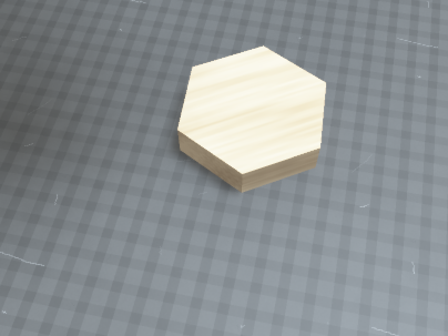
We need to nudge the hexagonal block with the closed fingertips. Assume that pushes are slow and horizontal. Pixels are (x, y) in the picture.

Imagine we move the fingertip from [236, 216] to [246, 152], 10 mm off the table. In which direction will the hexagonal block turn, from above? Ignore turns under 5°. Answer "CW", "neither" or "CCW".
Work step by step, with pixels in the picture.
In the picture, it goes mostly up.
The center of mass is at [253, 116].
The push's line passes through the center of mass.
Pushing up, through the center of mass, slides it with almost no turn.
Answer: neither
